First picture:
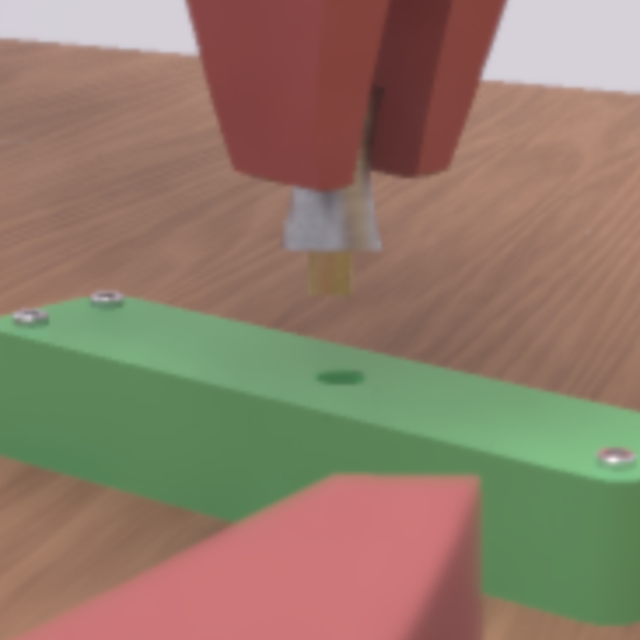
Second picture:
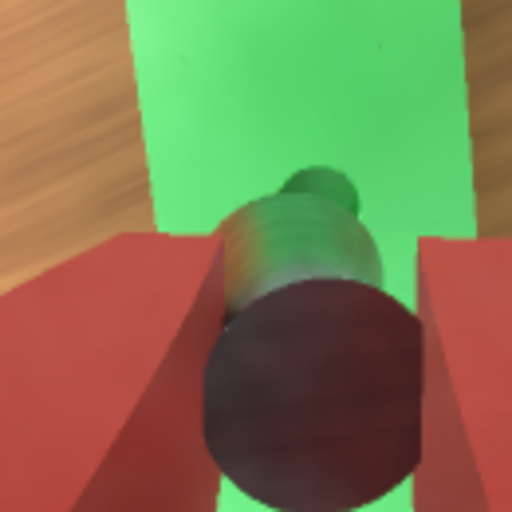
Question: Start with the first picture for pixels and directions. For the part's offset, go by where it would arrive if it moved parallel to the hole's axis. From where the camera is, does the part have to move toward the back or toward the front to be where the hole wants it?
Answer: back
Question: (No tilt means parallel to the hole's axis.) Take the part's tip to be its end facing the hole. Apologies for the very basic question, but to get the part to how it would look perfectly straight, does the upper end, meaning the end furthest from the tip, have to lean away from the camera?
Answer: No
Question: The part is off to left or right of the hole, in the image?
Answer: Left
